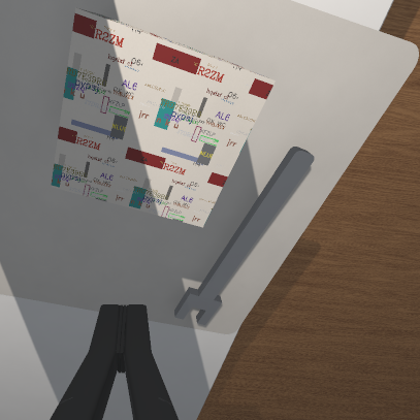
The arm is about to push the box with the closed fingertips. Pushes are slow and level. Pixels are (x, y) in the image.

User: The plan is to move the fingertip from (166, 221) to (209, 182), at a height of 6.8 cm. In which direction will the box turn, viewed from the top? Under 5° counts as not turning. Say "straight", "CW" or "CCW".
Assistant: CCW
